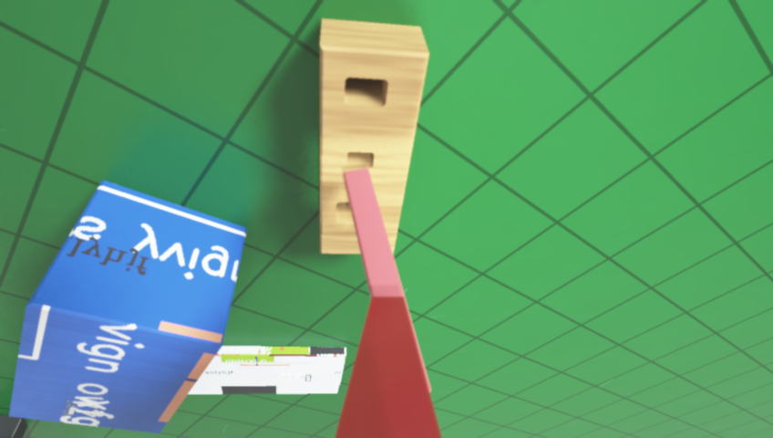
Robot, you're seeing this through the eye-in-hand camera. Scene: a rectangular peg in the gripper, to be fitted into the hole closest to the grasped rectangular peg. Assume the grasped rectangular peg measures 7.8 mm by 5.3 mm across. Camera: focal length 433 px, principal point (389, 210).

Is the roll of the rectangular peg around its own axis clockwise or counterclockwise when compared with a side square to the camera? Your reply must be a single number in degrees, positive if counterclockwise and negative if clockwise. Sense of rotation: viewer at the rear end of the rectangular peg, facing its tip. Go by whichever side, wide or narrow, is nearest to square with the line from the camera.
-8
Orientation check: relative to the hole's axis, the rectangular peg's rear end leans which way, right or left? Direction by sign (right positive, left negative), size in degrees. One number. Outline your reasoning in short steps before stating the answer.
Tip at (356, 175)
30 mm back along its center line: (376, 253)
If it were straight, that would be at (359, 247)
The difference has a component of 16.9 px right
At about 3.77 px/mm, that's 16.9 / 3.77 = 4.5 mm
Its rear end leans asin(4.5 / 30) = 9° that way, so its tip points left
Answer: 9
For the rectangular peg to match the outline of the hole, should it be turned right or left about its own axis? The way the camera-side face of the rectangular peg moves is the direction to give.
right
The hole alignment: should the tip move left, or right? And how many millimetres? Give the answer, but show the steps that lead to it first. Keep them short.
Tip at (356, 175), hole at (360, 159)
Gap along the axis ≈ 7.3 mm
Pushed straight in, it lands at (355, 160)
Its miss has a component of 4.9 px left
Scale that way ≈ 3.09 px/mm
Offset = 4.9 / 3.09 = 1.6 mm
Answer: right, 1.6 mm
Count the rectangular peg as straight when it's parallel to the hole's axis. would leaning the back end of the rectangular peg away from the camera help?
no
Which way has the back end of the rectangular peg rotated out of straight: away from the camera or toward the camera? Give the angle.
Away from the camera, 6°
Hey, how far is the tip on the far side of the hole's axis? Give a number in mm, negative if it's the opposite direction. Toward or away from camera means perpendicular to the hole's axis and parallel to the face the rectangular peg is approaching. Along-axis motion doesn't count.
0.3
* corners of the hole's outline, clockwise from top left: (347, 151), (374, 152), (373, 167), (346, 166)
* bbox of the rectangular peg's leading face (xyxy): [344, 168, 367, 181]
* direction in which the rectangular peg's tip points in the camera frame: [-0.23, -0.75, 0.62]
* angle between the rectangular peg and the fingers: 16 deg
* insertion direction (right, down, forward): [-0.08, -0.70, 0.71]
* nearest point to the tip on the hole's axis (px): (361, 174)
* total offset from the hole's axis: 1.6 mm
